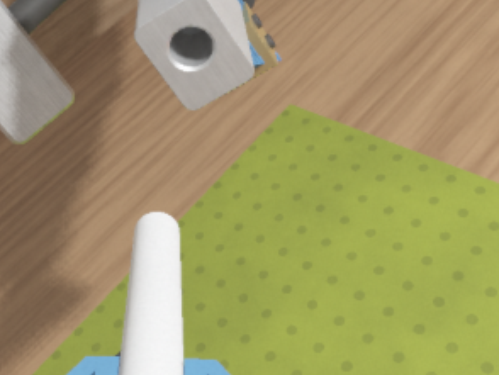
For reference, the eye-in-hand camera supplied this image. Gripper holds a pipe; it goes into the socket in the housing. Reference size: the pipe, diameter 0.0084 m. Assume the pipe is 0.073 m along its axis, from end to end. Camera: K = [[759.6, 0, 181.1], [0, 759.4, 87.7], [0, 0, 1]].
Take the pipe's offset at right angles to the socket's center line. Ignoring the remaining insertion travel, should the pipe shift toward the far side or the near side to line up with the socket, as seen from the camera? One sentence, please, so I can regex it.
It should shift toward the near side.

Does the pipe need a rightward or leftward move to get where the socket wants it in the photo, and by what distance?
Rightward, 7 mm

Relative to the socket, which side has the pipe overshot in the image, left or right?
Left

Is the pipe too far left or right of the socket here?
left

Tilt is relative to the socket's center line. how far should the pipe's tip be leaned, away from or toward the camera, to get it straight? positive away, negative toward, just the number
-14°

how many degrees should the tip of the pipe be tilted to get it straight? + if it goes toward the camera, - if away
+14°

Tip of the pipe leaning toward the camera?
No
